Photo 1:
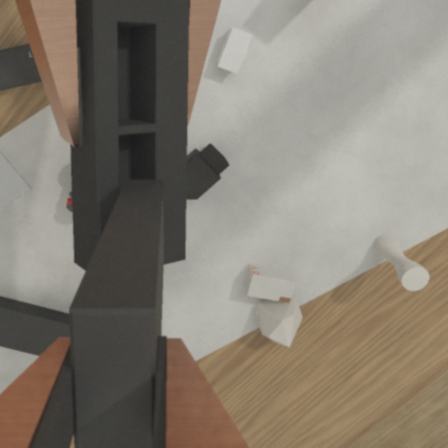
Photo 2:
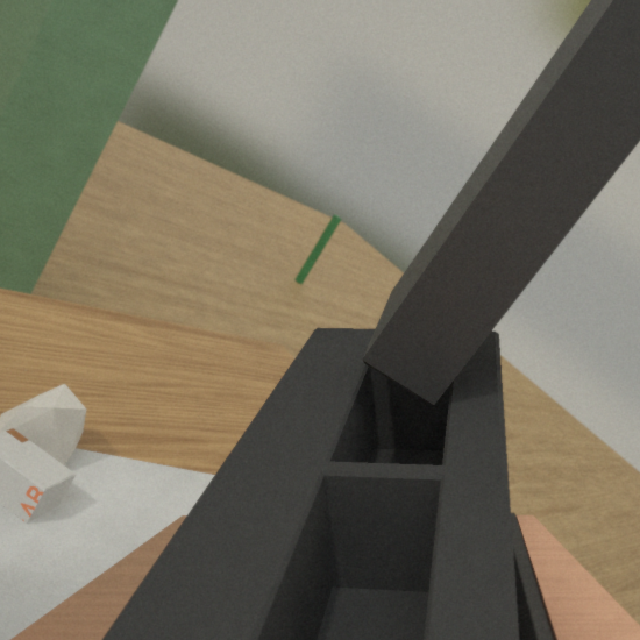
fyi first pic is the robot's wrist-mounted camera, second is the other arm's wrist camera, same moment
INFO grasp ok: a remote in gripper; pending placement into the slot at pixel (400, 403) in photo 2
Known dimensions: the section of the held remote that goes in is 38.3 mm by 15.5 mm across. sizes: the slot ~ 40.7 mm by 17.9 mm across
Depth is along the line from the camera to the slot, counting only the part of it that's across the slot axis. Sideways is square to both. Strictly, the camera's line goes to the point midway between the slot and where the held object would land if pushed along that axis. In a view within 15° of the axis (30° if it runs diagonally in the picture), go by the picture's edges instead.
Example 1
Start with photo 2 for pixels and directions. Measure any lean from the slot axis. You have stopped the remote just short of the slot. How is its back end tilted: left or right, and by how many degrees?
Right, 34°
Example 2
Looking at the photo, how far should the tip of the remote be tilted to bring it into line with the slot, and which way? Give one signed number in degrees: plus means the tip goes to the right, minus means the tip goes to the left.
34°
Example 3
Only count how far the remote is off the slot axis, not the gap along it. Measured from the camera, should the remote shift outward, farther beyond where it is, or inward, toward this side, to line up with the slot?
Inward
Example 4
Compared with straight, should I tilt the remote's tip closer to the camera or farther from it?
Closer to the camera.
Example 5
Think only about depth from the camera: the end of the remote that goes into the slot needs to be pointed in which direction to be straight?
Toward the camera
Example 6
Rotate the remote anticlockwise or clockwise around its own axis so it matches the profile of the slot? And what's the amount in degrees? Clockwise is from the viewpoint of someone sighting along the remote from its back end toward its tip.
0°
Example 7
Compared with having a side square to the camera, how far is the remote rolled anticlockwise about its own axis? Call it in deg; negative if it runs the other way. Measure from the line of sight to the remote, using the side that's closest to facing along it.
8
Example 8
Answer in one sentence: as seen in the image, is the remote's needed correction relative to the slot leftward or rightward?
Its needed correction is leftward.
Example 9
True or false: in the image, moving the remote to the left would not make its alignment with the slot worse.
True
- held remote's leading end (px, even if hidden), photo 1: x=145, y=223
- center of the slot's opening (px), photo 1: x=138, y=181
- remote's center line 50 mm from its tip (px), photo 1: x=138, y=263
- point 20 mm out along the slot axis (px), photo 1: x=164, y=190
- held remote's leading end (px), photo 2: x=408, y=344
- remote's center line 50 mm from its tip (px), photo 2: x=558, y=136
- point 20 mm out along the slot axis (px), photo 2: x=397, y=300
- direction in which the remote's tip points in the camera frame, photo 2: [-0.55, 0.75, 0.37]
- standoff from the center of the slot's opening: 5.0 mm
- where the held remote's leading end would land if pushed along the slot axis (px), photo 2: x=408, y=366
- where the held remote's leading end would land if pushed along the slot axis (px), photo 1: x=139, y=220
